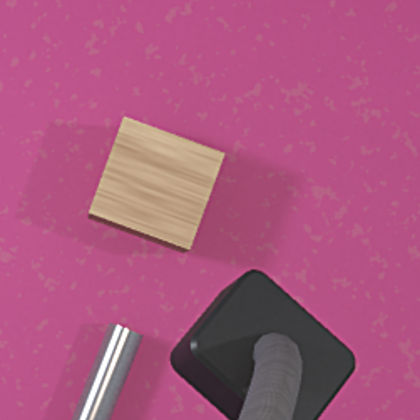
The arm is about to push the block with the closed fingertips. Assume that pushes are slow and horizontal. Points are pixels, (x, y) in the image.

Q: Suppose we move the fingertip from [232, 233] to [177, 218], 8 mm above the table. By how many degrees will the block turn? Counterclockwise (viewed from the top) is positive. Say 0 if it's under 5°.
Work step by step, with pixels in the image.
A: In the image, it goes mostly left.
The center of mass is at [154, 186].
The push's line passes below the center of mass.
Pushing left, below the center of mass, turns it clockwise.
Answer: -20
